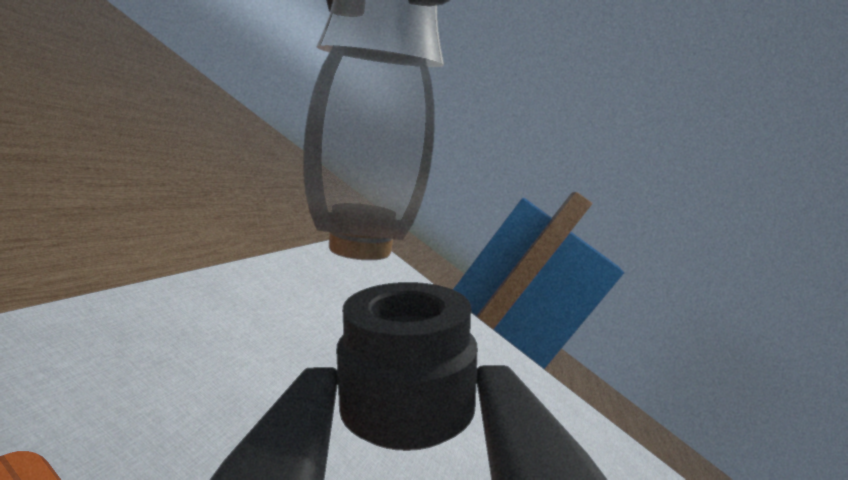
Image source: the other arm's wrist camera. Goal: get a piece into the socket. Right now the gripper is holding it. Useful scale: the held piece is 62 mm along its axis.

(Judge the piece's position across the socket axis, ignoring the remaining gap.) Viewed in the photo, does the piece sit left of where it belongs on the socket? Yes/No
Yes

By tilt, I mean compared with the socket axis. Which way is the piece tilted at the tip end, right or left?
Left

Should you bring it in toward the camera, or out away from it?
In toward the camera

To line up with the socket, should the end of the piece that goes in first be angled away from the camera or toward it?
away

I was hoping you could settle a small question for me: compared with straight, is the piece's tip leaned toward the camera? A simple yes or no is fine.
Yes

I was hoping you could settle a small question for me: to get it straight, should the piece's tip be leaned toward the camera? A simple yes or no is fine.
No
